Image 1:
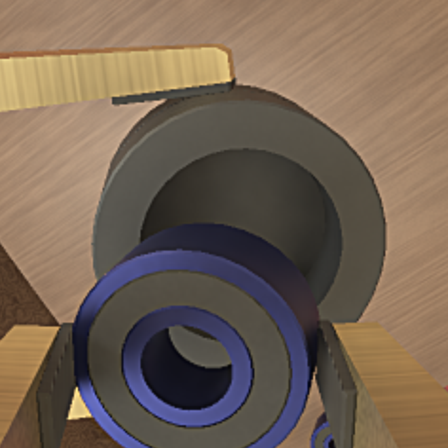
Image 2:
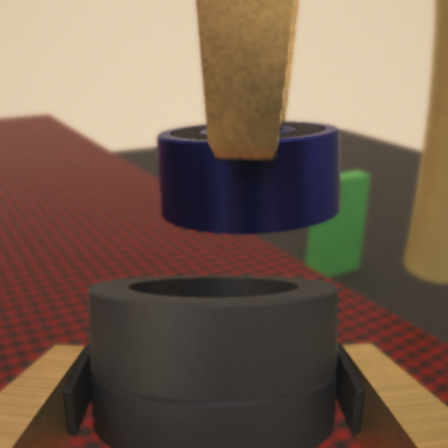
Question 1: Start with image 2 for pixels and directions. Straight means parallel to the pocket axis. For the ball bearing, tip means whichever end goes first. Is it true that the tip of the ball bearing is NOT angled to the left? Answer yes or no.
yes
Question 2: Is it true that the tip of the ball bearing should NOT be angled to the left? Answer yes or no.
no
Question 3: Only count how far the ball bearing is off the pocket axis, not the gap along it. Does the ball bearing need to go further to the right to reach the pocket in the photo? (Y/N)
N
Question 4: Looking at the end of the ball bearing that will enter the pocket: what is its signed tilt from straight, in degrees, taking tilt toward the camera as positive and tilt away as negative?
-16°
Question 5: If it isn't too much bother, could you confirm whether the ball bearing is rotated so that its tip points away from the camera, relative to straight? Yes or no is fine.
Yes
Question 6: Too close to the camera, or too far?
Too close.
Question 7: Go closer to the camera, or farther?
Farther.
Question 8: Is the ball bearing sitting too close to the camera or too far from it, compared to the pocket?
Too close
